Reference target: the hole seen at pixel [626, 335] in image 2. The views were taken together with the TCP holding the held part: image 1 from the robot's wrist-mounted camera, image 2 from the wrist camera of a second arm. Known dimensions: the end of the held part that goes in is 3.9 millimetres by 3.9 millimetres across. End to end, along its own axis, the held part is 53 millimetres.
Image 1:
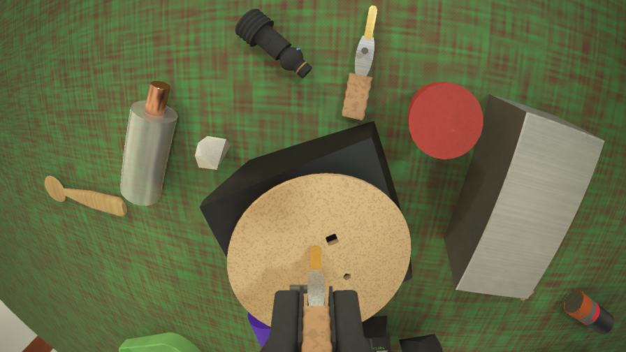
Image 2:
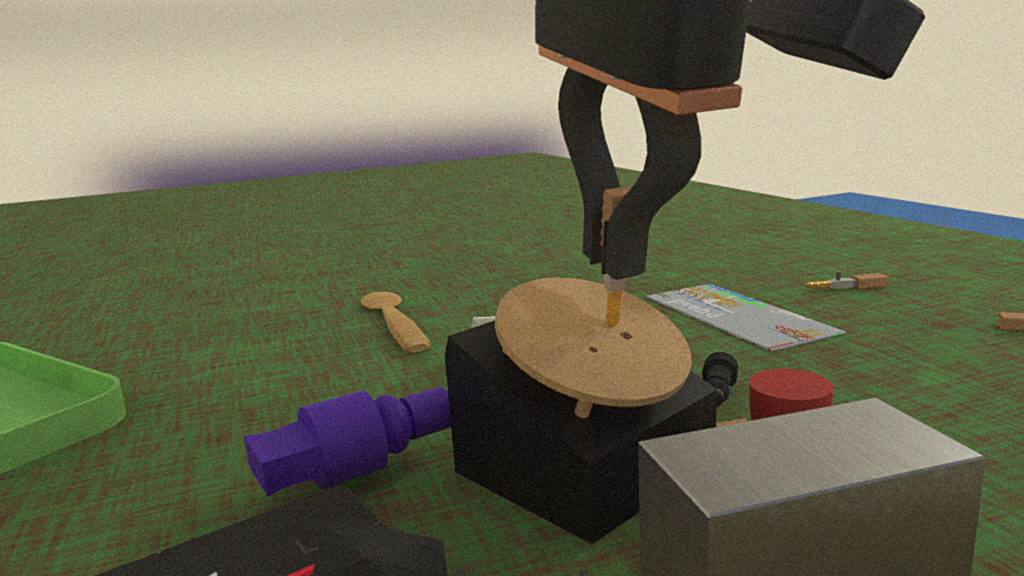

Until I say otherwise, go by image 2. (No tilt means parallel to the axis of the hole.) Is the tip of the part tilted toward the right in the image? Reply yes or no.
yes

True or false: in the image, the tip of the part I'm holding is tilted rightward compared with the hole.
True

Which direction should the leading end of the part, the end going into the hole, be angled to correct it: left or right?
left

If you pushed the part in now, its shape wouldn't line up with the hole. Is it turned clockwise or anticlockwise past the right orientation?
It's turned clockwise past it.

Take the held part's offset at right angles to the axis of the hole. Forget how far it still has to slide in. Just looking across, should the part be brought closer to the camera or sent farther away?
closer

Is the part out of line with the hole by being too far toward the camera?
No

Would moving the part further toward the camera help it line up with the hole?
Yes

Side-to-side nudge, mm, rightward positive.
6 mm

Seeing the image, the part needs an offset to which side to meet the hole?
The right
